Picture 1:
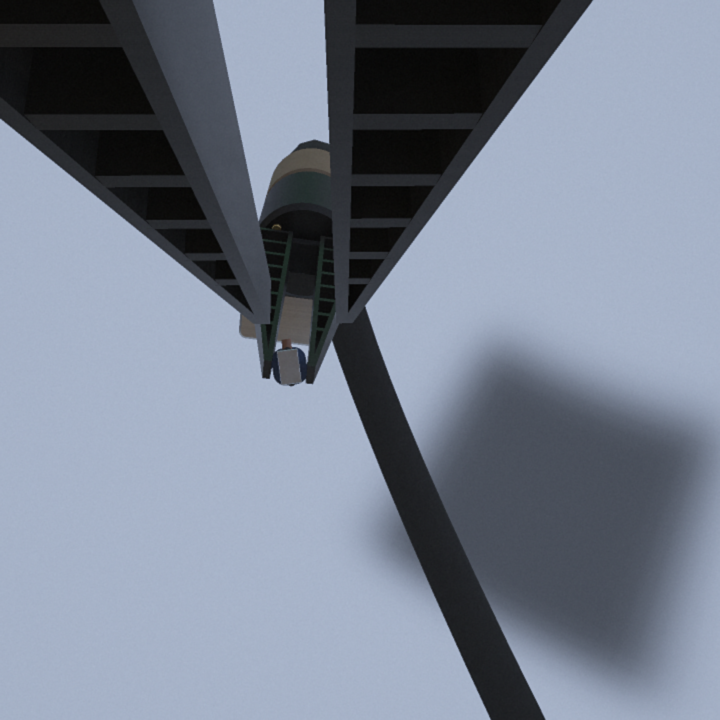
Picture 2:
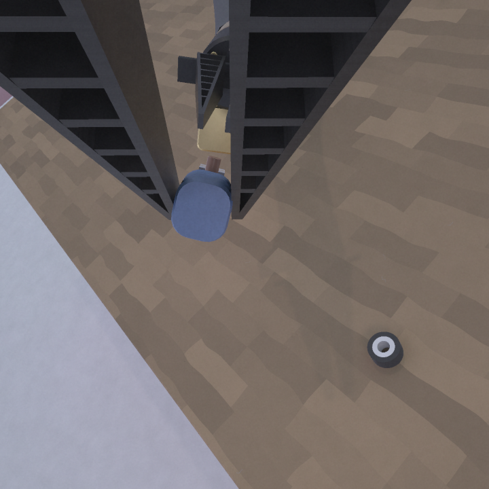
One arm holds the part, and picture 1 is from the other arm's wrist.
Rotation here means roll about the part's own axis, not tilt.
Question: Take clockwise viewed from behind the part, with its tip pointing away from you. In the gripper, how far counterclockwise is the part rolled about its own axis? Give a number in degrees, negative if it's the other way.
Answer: -14.5
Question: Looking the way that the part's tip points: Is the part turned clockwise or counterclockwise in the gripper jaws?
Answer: clockwise
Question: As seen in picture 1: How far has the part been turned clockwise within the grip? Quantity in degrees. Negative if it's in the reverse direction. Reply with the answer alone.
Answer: -14.5
